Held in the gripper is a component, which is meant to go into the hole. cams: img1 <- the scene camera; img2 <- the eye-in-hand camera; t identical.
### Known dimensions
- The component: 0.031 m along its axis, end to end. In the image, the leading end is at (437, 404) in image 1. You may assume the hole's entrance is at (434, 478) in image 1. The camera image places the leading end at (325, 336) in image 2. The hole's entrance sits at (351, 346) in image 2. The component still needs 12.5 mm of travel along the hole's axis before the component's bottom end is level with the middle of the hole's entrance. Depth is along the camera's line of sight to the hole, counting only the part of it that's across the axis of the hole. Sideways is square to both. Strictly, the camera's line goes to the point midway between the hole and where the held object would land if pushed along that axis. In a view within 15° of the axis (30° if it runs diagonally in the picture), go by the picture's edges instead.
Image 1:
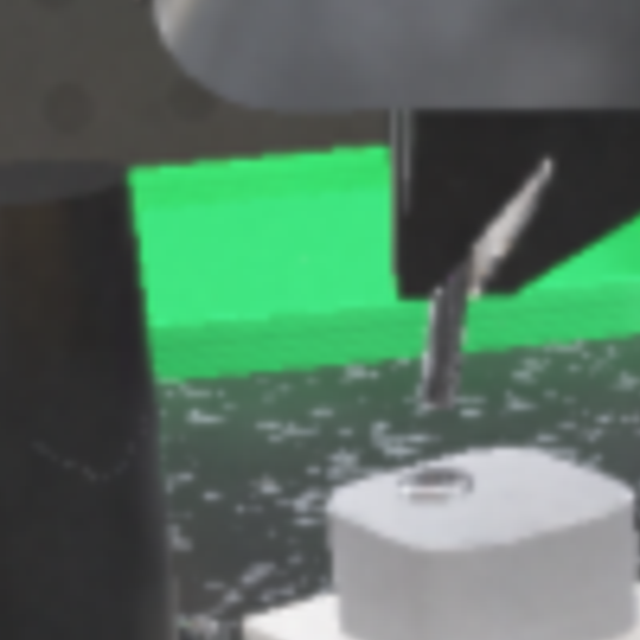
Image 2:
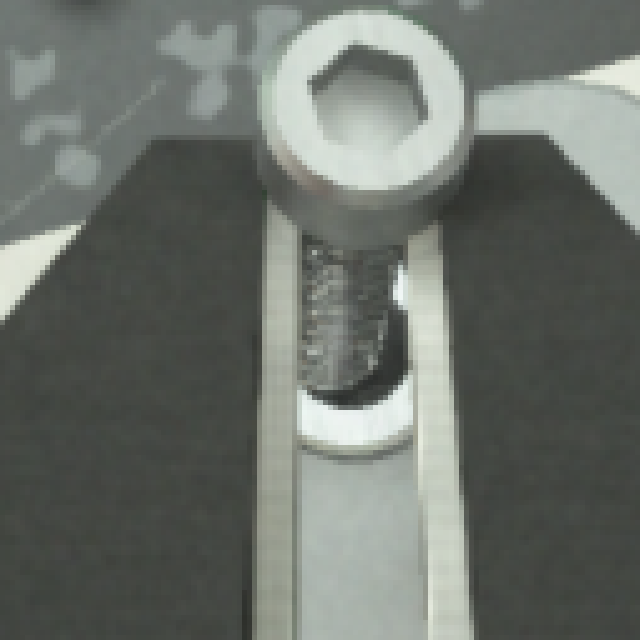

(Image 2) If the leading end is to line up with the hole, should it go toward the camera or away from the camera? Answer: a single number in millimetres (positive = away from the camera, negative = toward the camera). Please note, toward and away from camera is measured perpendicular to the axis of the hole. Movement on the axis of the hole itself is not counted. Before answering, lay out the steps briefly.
Image 2: leading end at (325, 336), hole at (351, 346)
Image 1: leading end at (437, 404), hole at (434, 478)
Let g be the gap along the axis, d the offset away from image 2's camera, and s the offset to the right in image 2
s ≈ -1.1 mm
In image 2 it looks 1.0 mm out along the axis: 0.34 g + 0.94 d + 0.01 s = 1.0
In image 1 it looks 10.9 mm out along the axis: 0.95 g + 0.24 d + 0.19 s = 10.9
Solving: g = 12.6 mm, d = -3.5 mm
Answer: 3.5
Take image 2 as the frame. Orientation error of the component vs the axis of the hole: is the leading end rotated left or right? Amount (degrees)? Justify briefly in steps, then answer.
Leading end at (325, 336)
30 mm back along its center line: (366, 110)
If it were straight, that would be at (229, 108)
The difference has a component of 125.9 px right
At about 23.39 px/mm, that's 125.9 / 23.39 = 5.4 mm
Its tail end leans asin(5.4 / 30) = 10° that way, so its leading end points left
Answer: left, 10 deg
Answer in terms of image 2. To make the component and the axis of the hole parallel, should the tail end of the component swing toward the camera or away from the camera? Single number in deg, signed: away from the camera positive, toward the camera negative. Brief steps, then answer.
Leading end at (325, 336)
30 mm back along its center line: (366, 110)
If it were straight, that would be at (229, 108)
The difference has a component of 50.2 px toward the camera
At about 21.63 px/mm, that's 50.2 / 21.63 = 2.3 mm
Its tail end leans asin(2.3 / 30) = 4° that way, so its leading end points away from the camera
Answer: 4
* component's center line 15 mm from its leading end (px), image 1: (449, 306)
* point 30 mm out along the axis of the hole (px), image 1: (419, 286)
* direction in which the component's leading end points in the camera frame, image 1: [-0.12, 0.95, 0.28]
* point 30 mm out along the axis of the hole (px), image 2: (269, 140)
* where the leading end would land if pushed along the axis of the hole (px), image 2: (356, 410)
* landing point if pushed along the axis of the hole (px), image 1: (442, 484)
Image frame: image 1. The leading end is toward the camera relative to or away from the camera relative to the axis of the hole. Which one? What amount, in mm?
toward, 3.4 mm
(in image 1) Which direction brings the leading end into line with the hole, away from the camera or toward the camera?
away
